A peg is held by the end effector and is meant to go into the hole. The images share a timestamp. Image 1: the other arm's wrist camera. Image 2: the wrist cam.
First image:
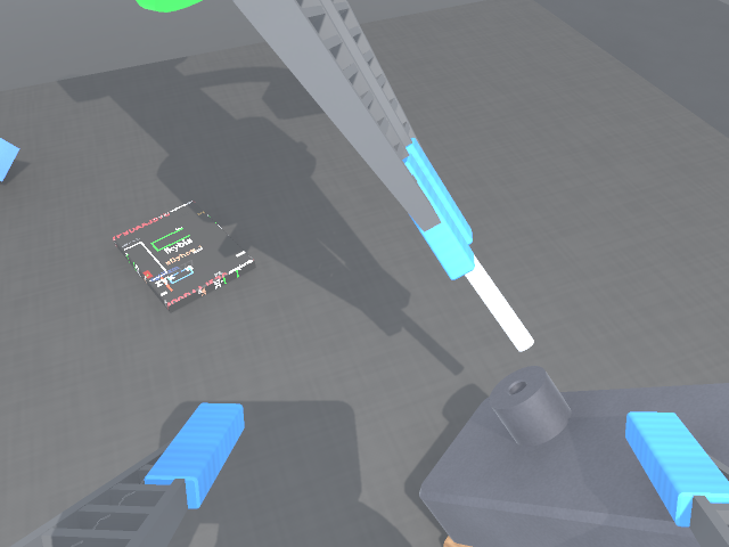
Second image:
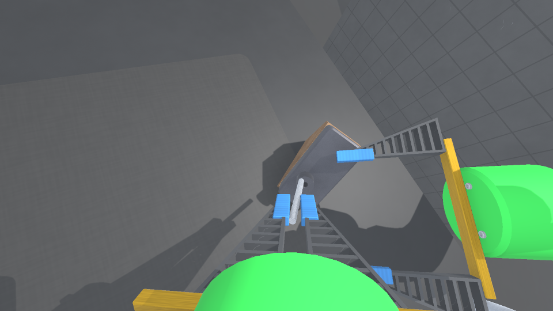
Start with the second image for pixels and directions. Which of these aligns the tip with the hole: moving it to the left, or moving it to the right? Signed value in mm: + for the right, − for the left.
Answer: +3.6
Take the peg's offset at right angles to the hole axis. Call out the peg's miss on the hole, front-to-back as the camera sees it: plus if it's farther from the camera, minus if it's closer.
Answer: -7.8 mm
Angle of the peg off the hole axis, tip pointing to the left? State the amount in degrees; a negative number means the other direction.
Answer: -4
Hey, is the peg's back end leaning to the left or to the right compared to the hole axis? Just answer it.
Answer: left
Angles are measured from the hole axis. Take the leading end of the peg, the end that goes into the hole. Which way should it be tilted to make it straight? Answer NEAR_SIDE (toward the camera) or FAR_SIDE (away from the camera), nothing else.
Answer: FAR_SIDE
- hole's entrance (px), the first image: x=516, y=386
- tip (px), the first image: x=526, y=345
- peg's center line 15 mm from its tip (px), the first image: x=495, y=302
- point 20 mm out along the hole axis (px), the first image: x=479, y=331
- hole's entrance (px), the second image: x=304, y=184
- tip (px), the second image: x=301, y=180
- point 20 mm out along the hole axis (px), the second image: x=304, y=194
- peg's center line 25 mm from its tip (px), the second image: x=298, y=194
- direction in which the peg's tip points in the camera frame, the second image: [0.22, -0.32, 0.92]
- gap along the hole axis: 8.2 mm
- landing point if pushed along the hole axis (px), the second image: x=301, y=177
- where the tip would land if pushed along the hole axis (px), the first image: x=541, y=368
